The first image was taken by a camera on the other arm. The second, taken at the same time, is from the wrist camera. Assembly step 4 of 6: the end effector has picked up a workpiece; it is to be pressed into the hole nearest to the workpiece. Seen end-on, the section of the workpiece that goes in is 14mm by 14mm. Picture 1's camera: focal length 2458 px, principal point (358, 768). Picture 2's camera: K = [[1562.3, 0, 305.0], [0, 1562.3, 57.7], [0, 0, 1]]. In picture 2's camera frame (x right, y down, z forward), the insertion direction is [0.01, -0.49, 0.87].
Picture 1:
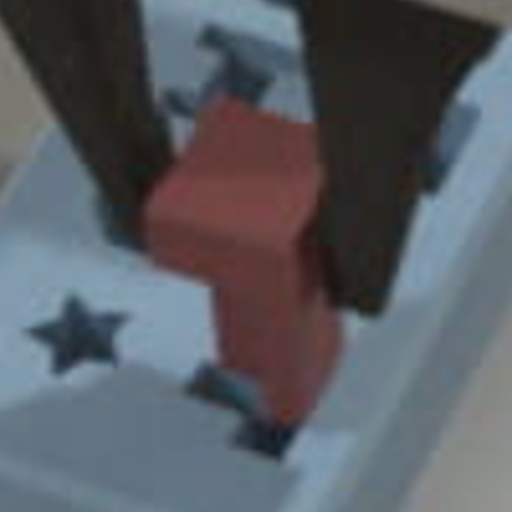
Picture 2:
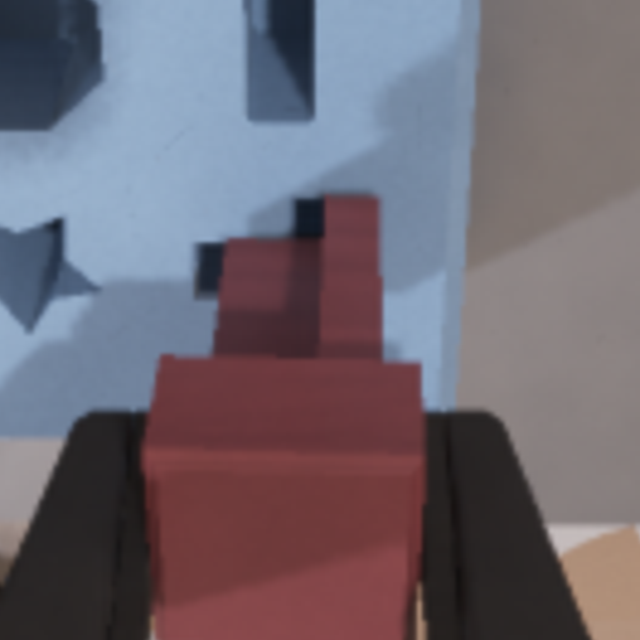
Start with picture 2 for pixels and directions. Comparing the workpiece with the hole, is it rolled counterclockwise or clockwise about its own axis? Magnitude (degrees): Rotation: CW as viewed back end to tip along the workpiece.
0.0 degrees
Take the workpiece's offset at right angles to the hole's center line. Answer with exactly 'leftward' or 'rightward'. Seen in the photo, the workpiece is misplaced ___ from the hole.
rightward
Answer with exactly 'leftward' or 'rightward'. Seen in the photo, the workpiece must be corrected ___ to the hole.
leftward
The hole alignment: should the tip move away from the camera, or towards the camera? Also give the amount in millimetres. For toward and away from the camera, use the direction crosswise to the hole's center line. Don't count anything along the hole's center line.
3.1 mm away
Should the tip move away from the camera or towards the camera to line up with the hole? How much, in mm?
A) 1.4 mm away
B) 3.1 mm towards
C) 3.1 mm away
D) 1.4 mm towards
C
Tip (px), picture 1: (274, 376)
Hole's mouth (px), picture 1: (250, 394)
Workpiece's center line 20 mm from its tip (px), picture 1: (264, 270)
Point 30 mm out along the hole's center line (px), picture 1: (239, 236)
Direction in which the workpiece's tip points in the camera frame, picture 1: [0.03, 0.50, 0.86]
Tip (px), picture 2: (303, 253)
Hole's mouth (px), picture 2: (282, 271)
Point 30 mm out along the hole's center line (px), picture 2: (273, 506)
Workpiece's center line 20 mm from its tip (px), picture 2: (294, 399)
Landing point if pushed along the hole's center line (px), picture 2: (303, 245)
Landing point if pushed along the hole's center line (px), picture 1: (275, 382)
